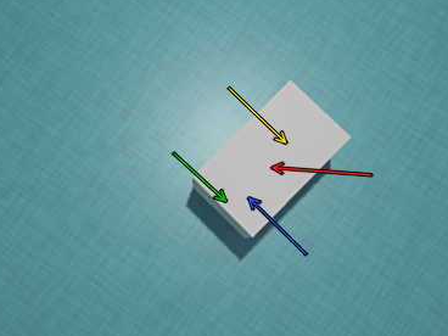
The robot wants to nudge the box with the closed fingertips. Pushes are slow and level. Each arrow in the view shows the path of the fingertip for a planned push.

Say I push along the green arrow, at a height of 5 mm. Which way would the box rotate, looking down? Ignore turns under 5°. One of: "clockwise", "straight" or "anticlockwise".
anticlockwise
